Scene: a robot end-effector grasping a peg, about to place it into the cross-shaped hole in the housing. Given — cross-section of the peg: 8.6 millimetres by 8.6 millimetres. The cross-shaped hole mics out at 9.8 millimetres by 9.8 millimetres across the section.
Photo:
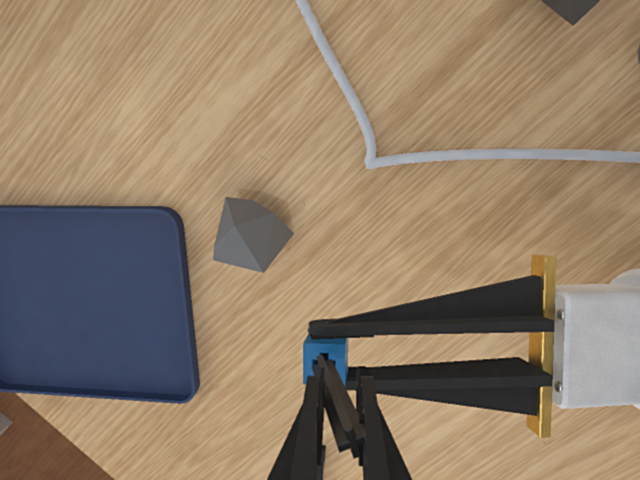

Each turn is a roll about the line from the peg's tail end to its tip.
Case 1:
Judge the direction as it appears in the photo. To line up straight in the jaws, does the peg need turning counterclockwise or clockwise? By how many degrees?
clockwise, 18.5°

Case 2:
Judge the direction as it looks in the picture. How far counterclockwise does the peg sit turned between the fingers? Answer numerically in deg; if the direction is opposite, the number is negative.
18.5

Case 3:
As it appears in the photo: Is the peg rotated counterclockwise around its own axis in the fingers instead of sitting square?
yes

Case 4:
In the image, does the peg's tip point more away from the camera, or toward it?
away
